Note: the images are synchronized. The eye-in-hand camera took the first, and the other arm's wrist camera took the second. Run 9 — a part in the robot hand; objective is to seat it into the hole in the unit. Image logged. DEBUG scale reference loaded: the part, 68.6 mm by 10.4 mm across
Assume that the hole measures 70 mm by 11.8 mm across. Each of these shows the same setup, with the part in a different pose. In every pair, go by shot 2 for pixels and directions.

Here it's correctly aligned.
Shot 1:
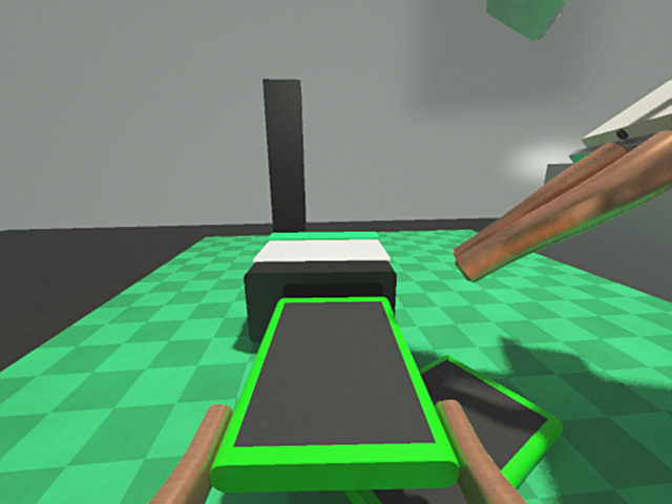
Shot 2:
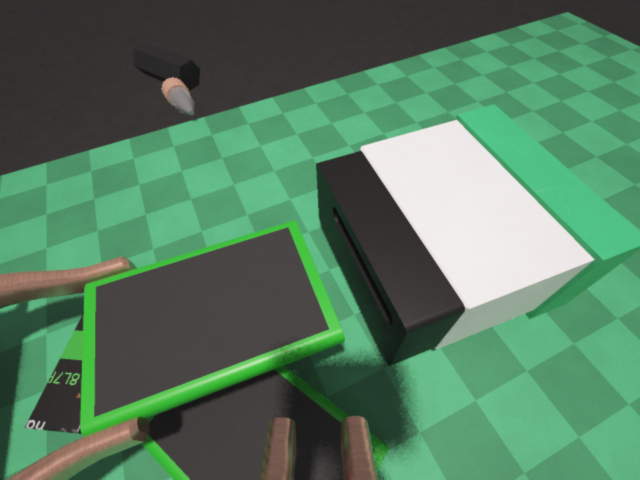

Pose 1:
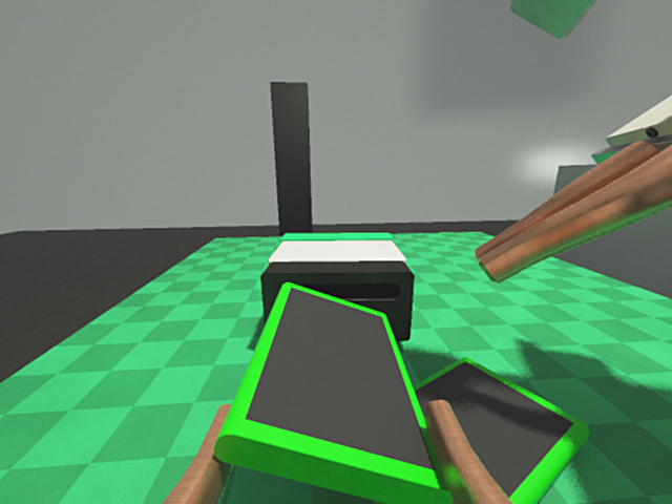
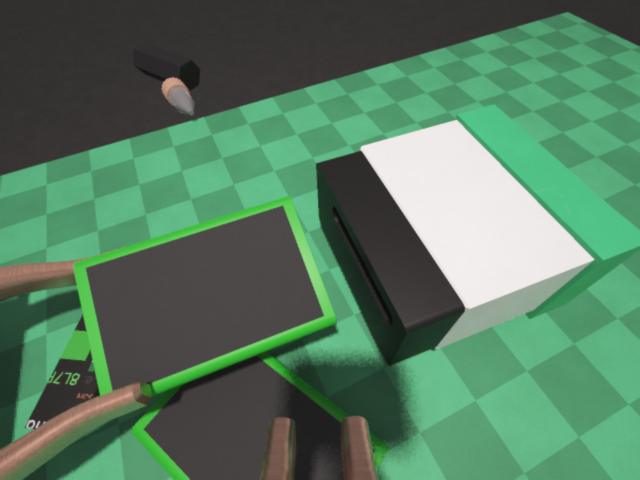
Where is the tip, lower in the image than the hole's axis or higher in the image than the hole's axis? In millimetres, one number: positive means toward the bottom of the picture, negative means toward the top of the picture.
-9.1

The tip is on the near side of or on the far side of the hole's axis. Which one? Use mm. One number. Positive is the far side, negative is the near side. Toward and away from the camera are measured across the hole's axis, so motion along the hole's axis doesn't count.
5.3

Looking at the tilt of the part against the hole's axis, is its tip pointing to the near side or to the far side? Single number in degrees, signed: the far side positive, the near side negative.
0
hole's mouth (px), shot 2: x=359, y=260
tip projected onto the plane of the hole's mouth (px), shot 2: x=350, y=244

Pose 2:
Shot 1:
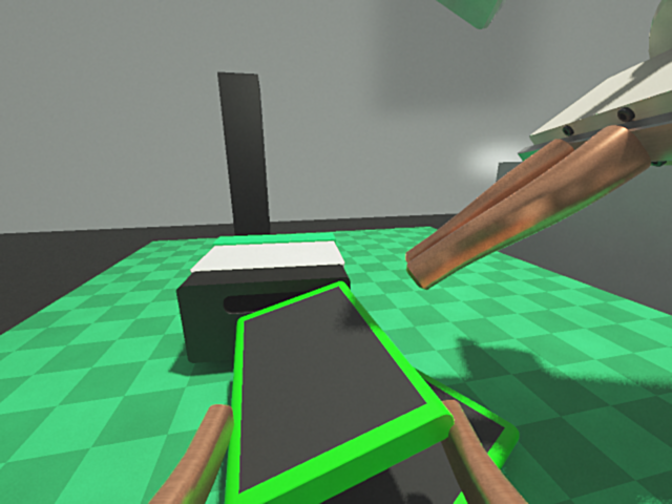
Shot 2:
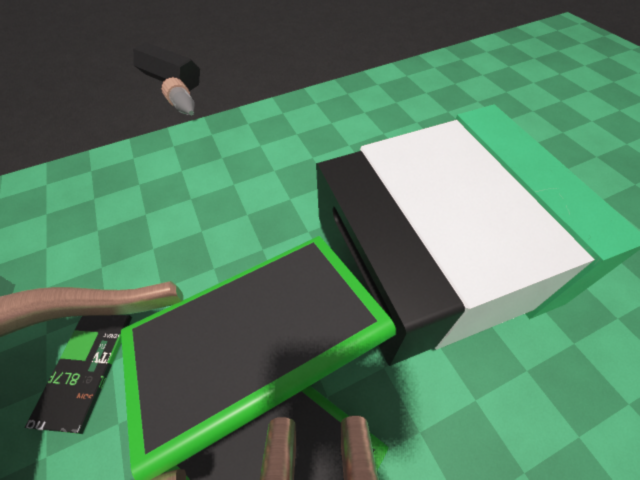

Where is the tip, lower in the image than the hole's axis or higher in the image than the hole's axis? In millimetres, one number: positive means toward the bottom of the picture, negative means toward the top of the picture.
7.1

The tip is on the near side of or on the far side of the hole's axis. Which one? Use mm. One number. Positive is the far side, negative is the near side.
-3.4

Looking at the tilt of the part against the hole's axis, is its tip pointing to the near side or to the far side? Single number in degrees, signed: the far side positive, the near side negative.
3
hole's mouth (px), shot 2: x=359, y=260
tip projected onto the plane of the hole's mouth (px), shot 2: x=365, y=274
